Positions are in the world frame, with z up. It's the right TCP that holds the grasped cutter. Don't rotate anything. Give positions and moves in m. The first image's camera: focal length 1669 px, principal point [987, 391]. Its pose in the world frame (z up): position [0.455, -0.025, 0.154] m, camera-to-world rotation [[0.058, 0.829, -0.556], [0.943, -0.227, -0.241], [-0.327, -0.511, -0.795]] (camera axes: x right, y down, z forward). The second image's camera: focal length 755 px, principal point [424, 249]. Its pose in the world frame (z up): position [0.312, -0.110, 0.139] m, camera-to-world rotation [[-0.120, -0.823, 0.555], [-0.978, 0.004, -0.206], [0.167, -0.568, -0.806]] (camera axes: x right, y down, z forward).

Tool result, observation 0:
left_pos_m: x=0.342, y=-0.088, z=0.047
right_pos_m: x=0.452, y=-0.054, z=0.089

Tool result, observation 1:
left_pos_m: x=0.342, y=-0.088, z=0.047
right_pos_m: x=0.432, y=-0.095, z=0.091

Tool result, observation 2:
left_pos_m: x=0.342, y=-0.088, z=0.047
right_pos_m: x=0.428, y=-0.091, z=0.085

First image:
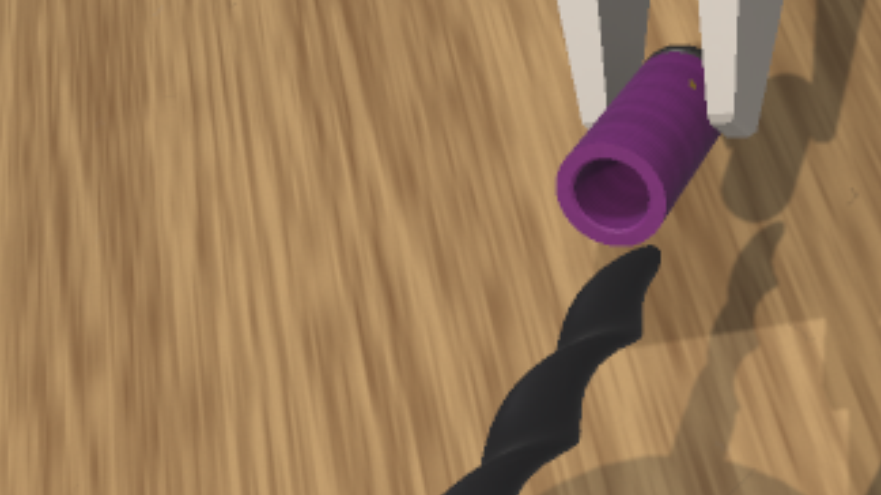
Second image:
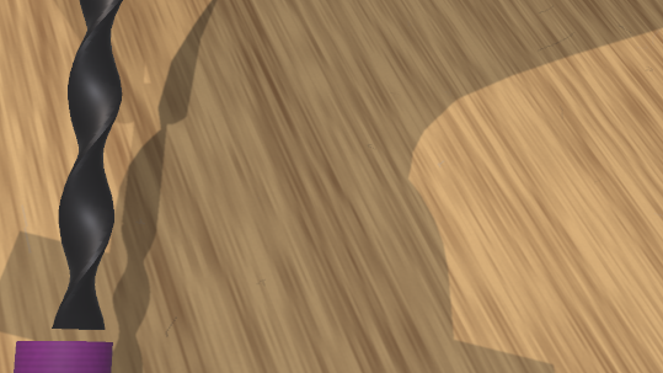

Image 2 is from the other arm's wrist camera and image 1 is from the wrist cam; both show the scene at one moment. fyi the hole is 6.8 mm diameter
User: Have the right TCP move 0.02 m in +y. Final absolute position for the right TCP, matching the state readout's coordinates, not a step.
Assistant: x=0.428, y=-0.071, z=0.085
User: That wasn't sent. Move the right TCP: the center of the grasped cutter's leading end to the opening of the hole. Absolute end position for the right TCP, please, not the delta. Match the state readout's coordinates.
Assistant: x=0.423, y=-0.091, z=0.090
